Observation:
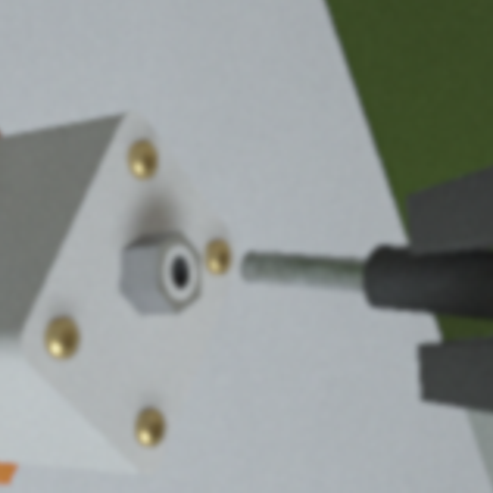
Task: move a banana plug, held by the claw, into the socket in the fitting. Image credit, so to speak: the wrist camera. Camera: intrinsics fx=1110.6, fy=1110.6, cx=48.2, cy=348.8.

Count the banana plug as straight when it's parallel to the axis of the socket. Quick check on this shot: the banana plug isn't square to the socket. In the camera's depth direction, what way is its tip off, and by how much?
Away from the camera, 5°

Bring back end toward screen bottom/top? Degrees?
Toward screen top, 6°

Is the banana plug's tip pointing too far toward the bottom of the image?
No
